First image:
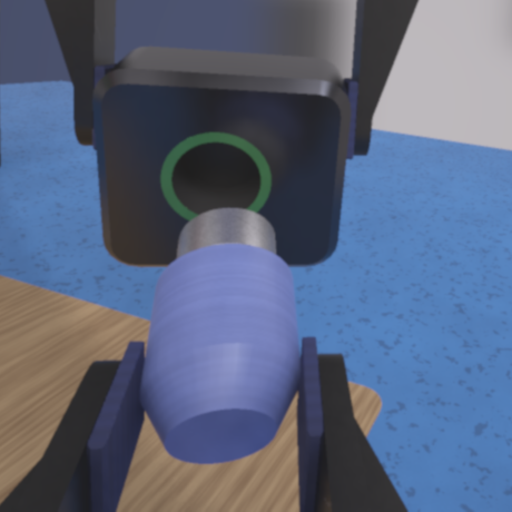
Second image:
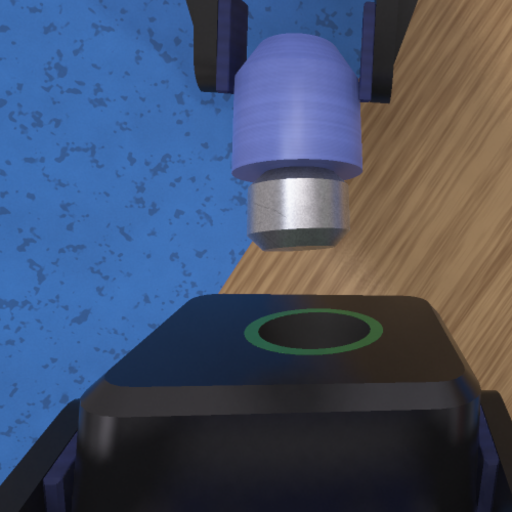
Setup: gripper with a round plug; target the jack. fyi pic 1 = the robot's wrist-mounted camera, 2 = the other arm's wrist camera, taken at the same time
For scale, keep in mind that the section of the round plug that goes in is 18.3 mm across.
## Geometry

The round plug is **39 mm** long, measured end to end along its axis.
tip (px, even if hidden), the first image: (228, 230)
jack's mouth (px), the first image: (216, 181)
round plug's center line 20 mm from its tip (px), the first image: (225, 318)
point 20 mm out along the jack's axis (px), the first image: (202, 233)
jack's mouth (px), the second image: (315, 328)
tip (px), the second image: (299, 248)
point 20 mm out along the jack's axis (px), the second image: (322, 214)
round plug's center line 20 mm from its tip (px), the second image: (299, 143)
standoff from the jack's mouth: 13.2 mm
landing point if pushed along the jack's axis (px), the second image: (295, 321)
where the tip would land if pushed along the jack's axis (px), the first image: (234, 197)
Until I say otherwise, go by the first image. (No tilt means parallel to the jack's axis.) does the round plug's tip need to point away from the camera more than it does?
yes
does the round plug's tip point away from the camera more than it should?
no
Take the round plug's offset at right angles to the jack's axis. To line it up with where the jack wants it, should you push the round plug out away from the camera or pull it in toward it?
Pull in
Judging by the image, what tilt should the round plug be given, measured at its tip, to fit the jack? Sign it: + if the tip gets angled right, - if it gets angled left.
7.3°
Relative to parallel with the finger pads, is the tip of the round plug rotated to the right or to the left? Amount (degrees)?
4.6° left
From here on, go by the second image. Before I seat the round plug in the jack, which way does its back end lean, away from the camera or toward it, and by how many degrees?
Away from the camera, by 13.5 degrees.
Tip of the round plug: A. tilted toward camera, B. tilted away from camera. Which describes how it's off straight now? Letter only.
A
